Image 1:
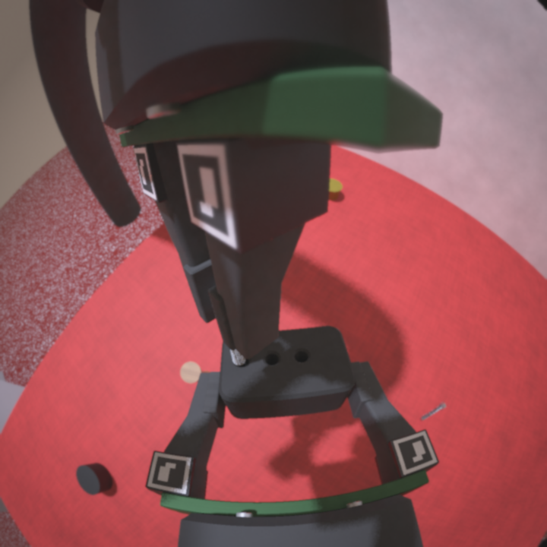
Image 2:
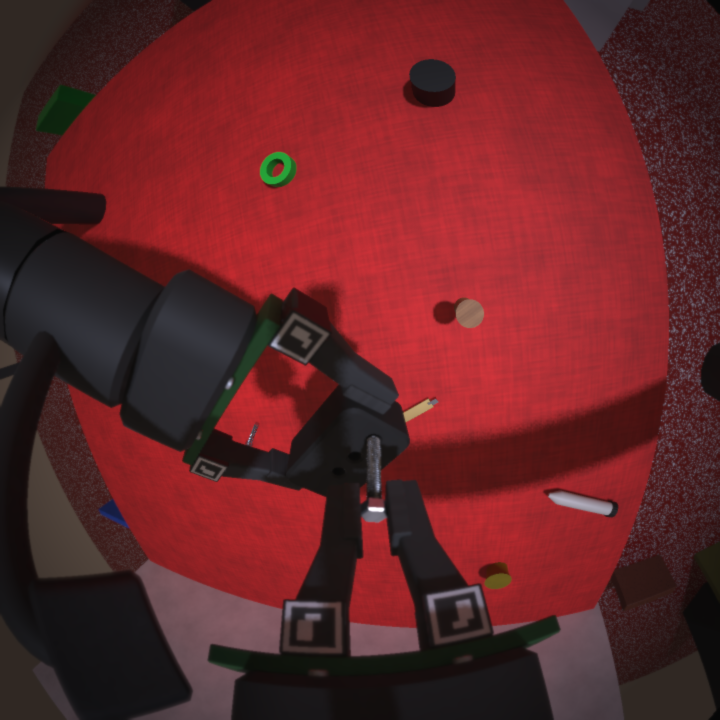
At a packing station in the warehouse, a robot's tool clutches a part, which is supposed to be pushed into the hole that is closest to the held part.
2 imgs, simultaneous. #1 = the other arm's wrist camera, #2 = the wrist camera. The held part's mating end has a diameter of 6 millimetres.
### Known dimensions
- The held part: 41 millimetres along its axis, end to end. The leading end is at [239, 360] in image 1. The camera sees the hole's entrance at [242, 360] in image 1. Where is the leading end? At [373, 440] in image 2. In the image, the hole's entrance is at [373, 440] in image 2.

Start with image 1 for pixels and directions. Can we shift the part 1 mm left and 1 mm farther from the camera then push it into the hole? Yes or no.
No. That move goes the wrong way. Swing the part's rear end 4 degrees farther from the camera, pivoting on its leading end. Shift the part 1 mm right and 1 mm farther from the camera. Then guide it straight in.

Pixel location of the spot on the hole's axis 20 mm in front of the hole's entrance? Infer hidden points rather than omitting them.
[235, 334]

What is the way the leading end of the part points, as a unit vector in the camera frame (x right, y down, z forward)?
[0.00, 0.76, 0.65]

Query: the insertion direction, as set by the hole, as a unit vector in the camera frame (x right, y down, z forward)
[0.05, 0.79, 0.61]

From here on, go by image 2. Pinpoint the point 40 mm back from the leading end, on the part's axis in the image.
[374, 515]

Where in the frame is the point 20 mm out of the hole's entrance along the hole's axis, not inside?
[377, 473]

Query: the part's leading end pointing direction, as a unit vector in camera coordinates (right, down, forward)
[0.04, -0.49, 0.87]

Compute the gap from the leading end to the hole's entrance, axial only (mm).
1 mm

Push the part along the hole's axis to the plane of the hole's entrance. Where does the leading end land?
[373, 438]

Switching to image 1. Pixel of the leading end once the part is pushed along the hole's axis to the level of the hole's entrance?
[239, 361]

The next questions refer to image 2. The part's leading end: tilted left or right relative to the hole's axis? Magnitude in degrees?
right, 4 degrees
